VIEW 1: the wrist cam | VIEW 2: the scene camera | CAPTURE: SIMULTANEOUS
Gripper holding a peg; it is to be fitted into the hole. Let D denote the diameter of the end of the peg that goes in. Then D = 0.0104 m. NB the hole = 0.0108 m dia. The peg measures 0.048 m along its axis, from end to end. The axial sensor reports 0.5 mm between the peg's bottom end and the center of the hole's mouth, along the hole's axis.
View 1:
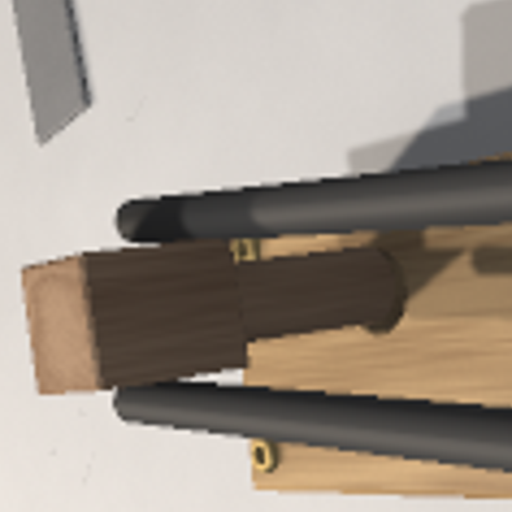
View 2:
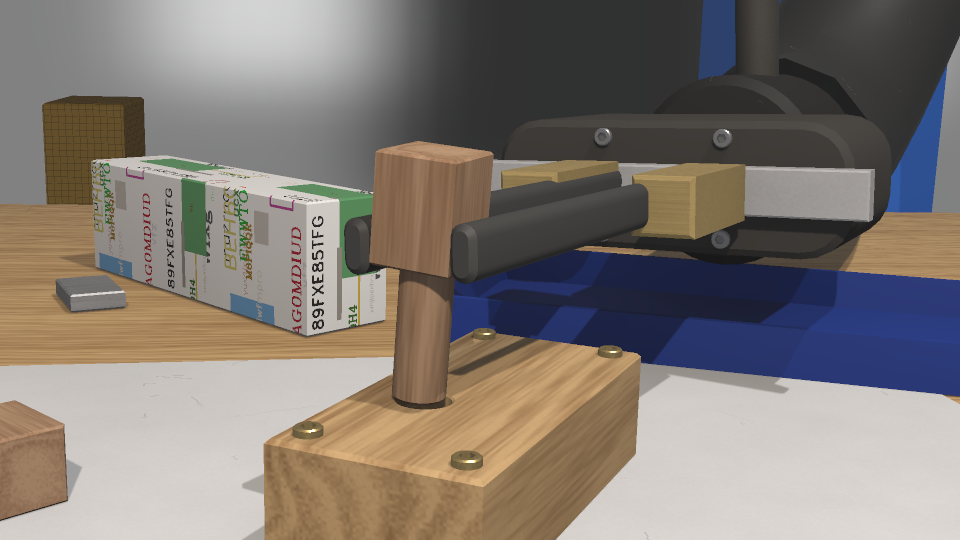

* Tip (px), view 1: (372, 284)
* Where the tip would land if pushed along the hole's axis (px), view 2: (418, 399)
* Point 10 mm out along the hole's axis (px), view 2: (425, 349)
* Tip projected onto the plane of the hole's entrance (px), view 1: (375, 284)
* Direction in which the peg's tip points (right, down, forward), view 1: [0.89, -0.11, 0.44]
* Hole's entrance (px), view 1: (377, 292)
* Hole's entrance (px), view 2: (424, 399)
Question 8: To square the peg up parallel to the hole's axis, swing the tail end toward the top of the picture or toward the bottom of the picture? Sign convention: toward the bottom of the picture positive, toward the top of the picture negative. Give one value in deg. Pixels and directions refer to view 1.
-4.0
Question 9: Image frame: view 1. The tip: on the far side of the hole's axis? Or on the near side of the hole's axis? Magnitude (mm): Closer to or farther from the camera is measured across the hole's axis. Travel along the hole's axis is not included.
Far side, 0.3 mm
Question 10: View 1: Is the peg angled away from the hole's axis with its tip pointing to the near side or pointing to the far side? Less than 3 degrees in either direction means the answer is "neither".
neither
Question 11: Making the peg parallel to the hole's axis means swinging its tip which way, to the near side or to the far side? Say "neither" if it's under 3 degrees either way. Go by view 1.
neither
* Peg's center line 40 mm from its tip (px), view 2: (433, 191)
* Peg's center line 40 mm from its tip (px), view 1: (112, 319)
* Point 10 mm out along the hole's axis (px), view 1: (316, 295)
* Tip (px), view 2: (418, 396)
